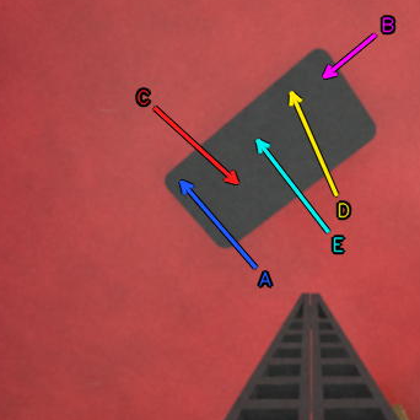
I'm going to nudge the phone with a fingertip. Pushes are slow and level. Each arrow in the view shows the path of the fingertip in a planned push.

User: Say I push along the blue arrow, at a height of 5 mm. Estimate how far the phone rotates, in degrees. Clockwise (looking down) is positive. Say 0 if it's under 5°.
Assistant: 33
